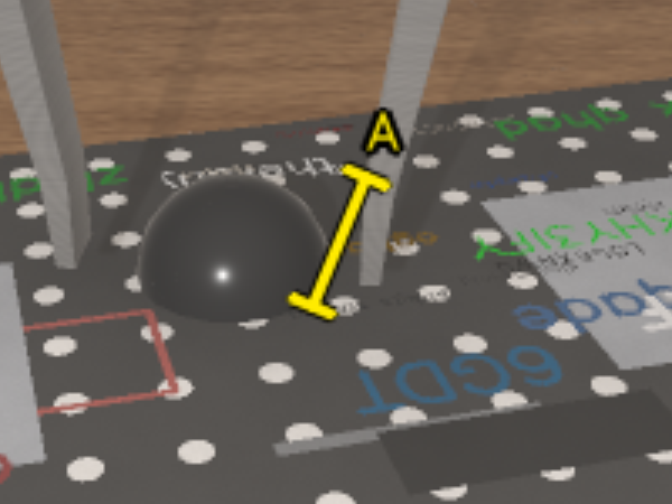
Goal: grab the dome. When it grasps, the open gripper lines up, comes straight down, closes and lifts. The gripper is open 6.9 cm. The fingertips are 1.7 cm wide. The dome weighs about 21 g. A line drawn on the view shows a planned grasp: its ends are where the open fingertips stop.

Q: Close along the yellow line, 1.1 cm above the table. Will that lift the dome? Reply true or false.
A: false
